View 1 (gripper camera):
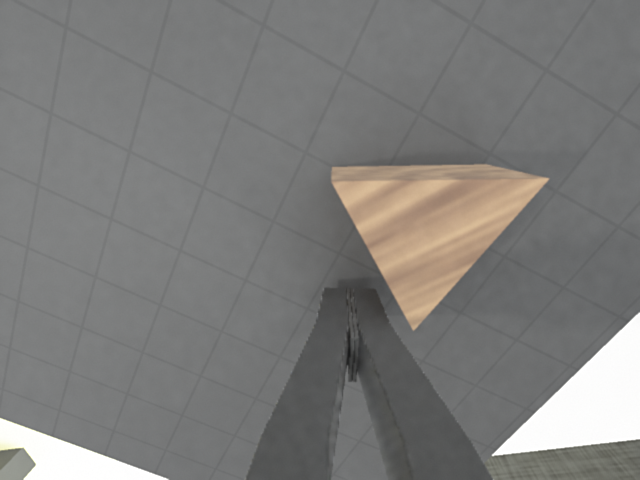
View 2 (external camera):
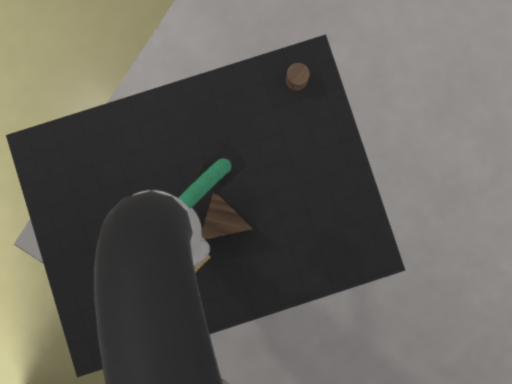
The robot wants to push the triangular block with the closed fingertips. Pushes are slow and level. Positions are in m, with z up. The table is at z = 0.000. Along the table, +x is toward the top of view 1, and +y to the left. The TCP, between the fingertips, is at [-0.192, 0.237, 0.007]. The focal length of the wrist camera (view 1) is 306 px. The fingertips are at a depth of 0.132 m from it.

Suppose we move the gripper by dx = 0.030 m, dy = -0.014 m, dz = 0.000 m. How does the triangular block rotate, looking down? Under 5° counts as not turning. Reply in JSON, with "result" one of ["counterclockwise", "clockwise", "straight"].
{"result": "counterclockwise"}

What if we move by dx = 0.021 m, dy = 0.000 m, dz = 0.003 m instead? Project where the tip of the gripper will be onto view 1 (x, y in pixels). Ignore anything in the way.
[350, 266]

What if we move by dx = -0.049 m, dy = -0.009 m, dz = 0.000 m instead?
[364, 394]

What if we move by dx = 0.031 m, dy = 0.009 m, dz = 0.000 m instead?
[327, 238]
